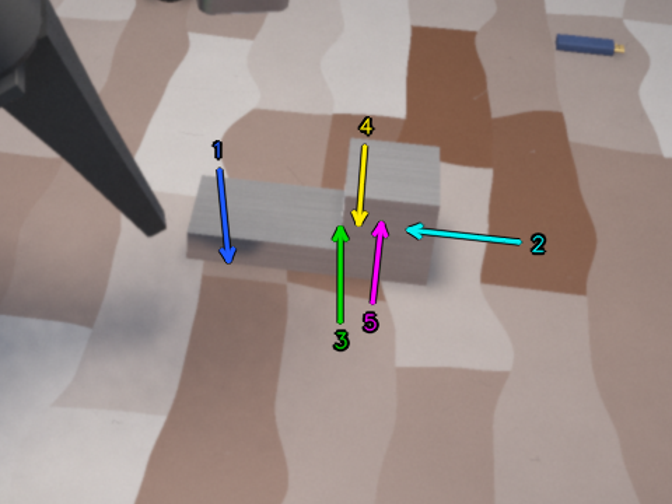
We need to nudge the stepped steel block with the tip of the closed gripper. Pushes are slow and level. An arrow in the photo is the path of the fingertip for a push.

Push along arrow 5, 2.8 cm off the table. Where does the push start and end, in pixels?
From (372, 302) to (381, 223)

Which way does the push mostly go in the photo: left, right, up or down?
up

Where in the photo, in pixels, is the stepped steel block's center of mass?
(343, 215)

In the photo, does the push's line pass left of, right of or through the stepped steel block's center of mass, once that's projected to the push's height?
Right of it

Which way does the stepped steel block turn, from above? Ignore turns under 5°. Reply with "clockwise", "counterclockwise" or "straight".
counterclockwise
